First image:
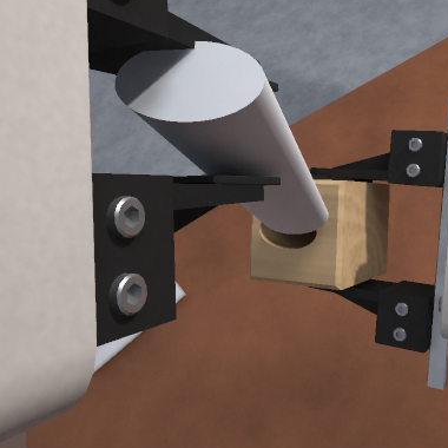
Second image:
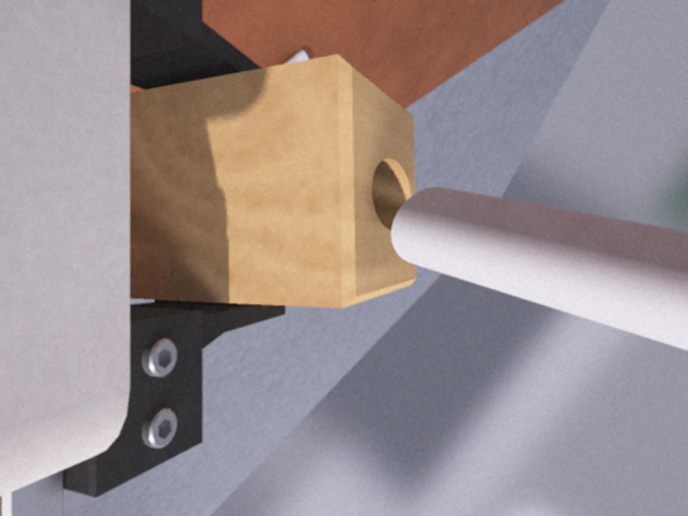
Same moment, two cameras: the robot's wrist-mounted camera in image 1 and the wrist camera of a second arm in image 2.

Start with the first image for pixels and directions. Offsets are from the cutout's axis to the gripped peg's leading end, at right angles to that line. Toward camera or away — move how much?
7 mm away from the camera.
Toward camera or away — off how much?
7 mm toward the camera.
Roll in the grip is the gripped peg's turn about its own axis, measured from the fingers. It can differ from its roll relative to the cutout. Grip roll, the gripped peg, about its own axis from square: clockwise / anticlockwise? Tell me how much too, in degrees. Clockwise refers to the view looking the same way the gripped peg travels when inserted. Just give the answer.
clockwise, 2 deg
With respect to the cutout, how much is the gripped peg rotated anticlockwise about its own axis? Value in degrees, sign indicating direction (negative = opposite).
3
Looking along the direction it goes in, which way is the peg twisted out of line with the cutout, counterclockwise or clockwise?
It's twisted 3° counterclockwise out of line.
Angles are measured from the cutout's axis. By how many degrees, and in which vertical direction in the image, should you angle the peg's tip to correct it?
11° up
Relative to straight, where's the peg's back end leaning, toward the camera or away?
It's leaning toward the camera.
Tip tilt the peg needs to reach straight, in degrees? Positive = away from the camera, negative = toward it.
-20°
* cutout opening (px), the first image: (287, 230)
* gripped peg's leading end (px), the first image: (294, 214)
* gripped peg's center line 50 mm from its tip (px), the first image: (255, 165)
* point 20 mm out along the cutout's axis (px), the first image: (252, 234)
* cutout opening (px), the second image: (393, 195)
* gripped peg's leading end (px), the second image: (434, 226)
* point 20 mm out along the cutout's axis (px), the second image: (524, 188)
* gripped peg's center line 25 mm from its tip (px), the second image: (622, 272)
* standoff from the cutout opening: 8 mm
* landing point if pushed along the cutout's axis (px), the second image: (380, 227)
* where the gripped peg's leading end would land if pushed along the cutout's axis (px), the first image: (306, 214)
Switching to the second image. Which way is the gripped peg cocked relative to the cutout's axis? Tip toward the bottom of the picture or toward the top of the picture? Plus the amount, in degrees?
up, 13 deg
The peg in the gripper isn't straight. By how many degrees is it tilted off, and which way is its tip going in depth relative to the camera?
19°, tip away from the camera
